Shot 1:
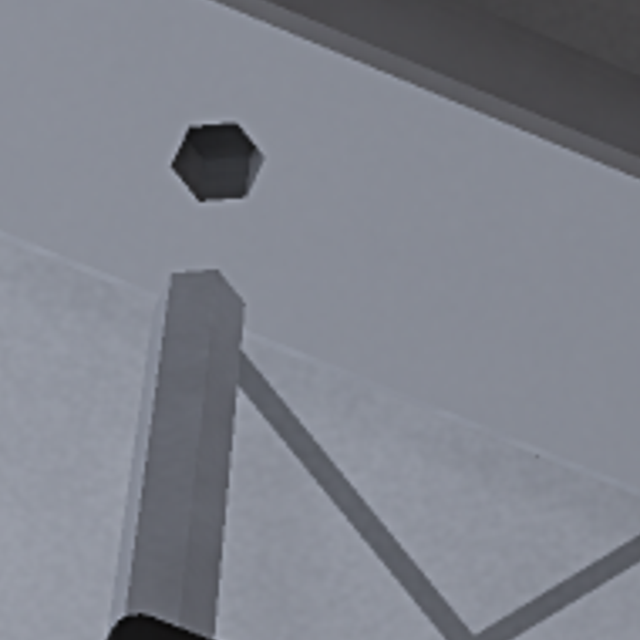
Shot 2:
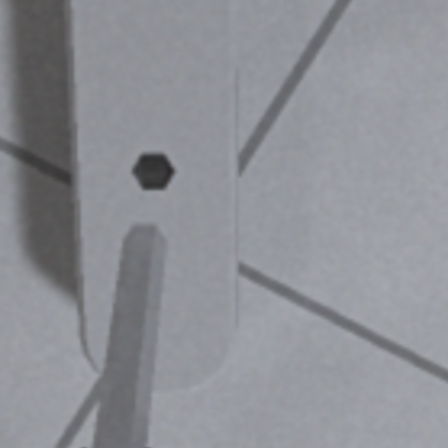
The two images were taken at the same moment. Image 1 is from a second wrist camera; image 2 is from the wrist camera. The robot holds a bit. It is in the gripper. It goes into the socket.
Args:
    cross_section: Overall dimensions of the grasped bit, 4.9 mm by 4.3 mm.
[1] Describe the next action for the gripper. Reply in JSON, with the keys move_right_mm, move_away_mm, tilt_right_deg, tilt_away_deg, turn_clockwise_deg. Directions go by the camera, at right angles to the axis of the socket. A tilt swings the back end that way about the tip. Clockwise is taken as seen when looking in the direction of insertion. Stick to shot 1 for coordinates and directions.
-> {"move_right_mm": 0.1, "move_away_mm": 0.0, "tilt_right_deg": 0, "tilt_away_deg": 0, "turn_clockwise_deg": 0}

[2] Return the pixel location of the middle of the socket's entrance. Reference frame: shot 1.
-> [218, 162]

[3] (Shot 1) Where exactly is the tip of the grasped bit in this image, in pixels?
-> [199, 304]

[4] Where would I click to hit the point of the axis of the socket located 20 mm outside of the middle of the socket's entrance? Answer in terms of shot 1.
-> [200, 315]

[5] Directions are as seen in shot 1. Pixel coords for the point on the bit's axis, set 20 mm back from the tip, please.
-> [178, 487]

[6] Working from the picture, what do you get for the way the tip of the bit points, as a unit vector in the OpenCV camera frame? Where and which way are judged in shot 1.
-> [0.00, -0.40, 0.92]

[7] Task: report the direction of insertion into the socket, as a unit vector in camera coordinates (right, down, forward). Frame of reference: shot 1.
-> [0.00, -0.40, 0.92]

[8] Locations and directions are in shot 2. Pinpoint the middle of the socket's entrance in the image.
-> [153, 171]

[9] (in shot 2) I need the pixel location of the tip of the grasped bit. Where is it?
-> [145, 239]

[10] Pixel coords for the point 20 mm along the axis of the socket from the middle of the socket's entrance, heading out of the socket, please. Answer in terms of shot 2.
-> [144, 243]

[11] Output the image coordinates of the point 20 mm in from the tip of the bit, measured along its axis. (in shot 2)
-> [134, 325]

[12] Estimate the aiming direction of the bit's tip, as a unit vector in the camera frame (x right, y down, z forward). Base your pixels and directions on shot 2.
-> [0.00, -0.40, 0.92]

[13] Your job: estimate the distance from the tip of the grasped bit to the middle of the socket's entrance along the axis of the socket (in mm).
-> 19

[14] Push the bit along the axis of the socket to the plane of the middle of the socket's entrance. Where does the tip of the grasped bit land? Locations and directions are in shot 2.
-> [153, 172]

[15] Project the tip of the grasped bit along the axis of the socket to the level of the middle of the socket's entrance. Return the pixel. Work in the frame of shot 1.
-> [215, 161]
